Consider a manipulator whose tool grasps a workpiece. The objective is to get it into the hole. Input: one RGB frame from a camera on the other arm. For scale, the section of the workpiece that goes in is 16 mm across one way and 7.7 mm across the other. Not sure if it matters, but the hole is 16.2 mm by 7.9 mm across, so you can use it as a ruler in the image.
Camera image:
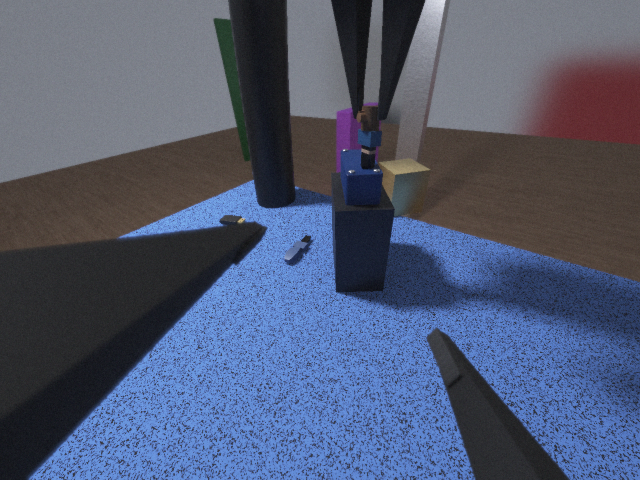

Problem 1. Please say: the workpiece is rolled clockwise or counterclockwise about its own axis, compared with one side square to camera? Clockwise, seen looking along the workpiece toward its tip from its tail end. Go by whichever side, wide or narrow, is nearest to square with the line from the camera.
counterclockwise
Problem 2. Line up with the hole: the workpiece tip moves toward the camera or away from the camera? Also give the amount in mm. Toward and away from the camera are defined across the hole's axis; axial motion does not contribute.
Unclear from this view: somewhere between 4.0 mm toward and 8.0 mm away. A closer look or another angle would help.
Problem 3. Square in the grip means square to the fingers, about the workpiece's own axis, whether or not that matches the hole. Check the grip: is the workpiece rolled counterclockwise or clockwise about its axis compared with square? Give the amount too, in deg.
Unclear from this view: probably between 30° clockwise and 2° clockwise. I'd look again from closer, or from another side.
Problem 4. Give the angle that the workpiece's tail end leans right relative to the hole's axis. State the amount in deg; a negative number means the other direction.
0
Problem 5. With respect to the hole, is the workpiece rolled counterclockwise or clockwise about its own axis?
counterclockwise
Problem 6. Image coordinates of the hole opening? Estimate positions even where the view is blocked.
(366, 166)
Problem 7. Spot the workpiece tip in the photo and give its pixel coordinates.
(367, 166)
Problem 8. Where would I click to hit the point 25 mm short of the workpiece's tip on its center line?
(369, 138)
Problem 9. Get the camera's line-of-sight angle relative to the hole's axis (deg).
71°
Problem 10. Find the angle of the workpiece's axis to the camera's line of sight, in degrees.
75°
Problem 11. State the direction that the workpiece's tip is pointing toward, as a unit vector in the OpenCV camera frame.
[0.03, 0.86, 0.52]
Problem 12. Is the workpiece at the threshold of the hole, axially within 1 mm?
yes
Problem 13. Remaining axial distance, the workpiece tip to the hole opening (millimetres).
0.6 mm
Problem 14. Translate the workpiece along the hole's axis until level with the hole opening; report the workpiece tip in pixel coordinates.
(367, 166)
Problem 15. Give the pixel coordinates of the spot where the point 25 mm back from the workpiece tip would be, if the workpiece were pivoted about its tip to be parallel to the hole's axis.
(369, 139)
